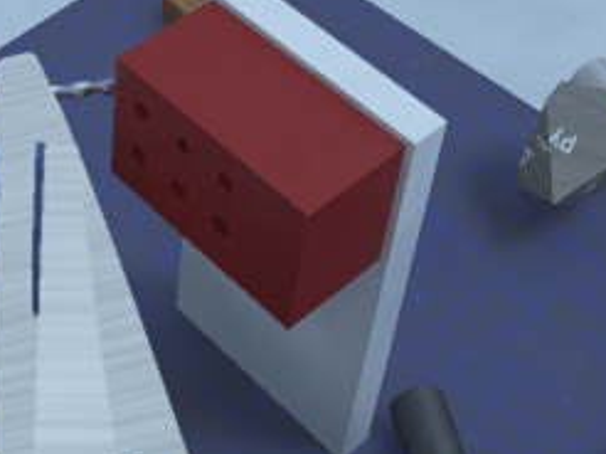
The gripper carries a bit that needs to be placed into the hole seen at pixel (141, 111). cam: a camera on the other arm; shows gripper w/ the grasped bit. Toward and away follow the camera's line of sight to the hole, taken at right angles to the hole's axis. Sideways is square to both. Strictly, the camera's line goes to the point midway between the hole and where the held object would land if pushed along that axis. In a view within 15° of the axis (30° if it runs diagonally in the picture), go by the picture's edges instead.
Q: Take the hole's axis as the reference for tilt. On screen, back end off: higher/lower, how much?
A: Higher, 15°
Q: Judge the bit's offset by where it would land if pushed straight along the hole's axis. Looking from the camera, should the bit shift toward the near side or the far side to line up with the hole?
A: Near side
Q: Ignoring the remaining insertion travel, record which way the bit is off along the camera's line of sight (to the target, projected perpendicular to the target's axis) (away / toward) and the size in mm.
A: Away, 4.7 mm
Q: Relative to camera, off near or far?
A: Far
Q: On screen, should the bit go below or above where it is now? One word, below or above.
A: below
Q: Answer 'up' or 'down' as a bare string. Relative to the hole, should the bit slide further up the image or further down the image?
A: down
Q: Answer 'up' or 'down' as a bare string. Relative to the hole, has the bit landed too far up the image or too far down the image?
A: up
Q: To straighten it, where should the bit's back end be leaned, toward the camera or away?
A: It should be leaned away from the camera.
